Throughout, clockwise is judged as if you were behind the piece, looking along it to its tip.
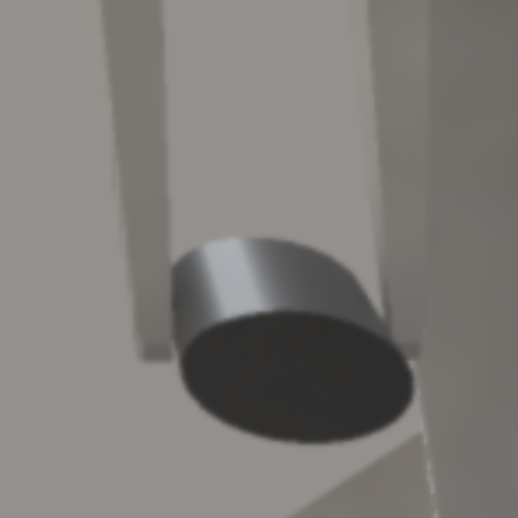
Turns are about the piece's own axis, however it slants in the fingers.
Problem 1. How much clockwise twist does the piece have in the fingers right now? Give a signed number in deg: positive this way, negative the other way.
-7.6
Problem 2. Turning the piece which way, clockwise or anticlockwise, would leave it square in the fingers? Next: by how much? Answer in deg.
7.6° clockwise
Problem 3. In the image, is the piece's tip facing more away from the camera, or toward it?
Toward
